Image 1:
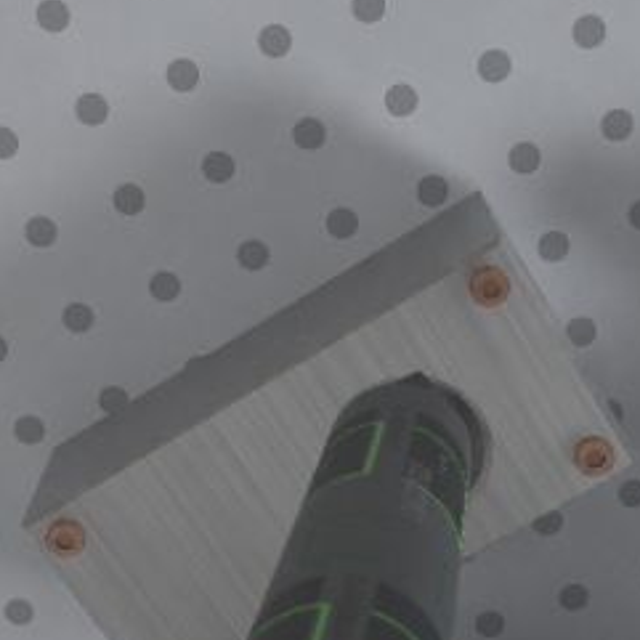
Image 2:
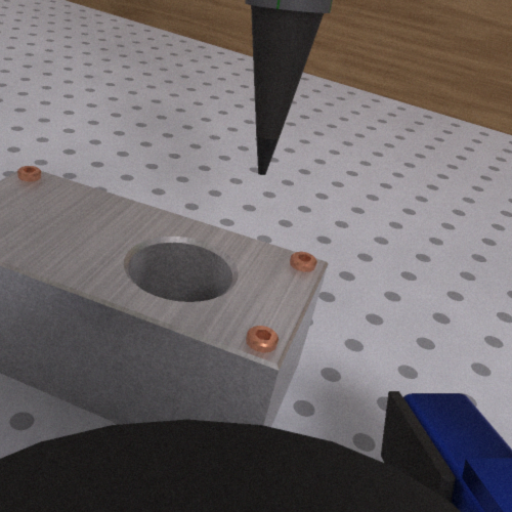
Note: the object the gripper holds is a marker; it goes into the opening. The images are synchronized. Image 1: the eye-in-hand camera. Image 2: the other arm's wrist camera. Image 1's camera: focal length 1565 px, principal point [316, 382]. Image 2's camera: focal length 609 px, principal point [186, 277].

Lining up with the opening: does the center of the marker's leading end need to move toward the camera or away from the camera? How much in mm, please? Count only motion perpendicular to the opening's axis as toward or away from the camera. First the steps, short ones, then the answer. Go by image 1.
Image 1: leading end at [418, 376], opening at [409, 454]
Image 2: leading end at [261, 174], opening at [181, 266]
Let g be the gap along the axis, d the offset away from image 1's camera, and s the offset to the right in image 1
s ≈ 3.4 mm
In image 1 it looks -10.9 mm out along the axis: 0.37 g + 0.93 d - 0.02 s = -10.9
In image 2 it looks 23.9 mm out along the axis: 0.83 g - 0.41 d - 0.37 s = 23.9
Solving: g = 20.5 mm, d = -19.8 mm
Final answer: Away, 19.8 mm
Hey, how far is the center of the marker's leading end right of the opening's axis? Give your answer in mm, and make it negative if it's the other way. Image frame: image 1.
3.4
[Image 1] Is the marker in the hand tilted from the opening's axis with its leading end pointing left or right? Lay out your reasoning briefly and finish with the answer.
Leading end at [418, 376]
50 mm back along its center line: [390, 491]
If it were straight, that would be at [445, 518]
The difference has a component of 50.4 px left
At about 8.77 px/mm, that's 50.4 / 8.77 = 5.7 mm
Its back end leans asin(5.7 / 50) = 7° that way, so its leading end points right
Final answer: Right
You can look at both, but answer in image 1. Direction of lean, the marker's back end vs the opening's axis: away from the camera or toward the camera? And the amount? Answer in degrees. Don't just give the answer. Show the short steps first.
Leading end at [418, 376]
50 mm back along its center line: [390, 491]
If it were straight, that would be at [445, 518]
The difference has a component of 33.7 px toward the camera
At about 8.05 px/mm, that's 33.7 / 8.05 = 4.2 mm
Its back end leans asin(4.2 / 50) = 5° that way, so its leading end points away from the camera
Final answer: Toward, 5°
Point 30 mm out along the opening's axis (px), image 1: [420, 532]
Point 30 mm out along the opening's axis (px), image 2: [196, 147]
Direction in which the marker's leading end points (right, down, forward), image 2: [-0.09, 0.89, 0.45]
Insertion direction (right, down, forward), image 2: [-0.11, 0.81, 0.57]
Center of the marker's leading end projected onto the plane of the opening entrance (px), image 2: [247, 247]
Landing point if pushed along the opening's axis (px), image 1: [410, 334]
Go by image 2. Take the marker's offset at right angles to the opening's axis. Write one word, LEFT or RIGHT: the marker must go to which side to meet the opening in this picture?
LEFT
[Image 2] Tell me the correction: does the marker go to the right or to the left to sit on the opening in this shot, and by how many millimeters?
To the left, 15.0 millimeters
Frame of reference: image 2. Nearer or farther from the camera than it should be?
farther
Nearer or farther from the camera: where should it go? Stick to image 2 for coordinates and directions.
nearer
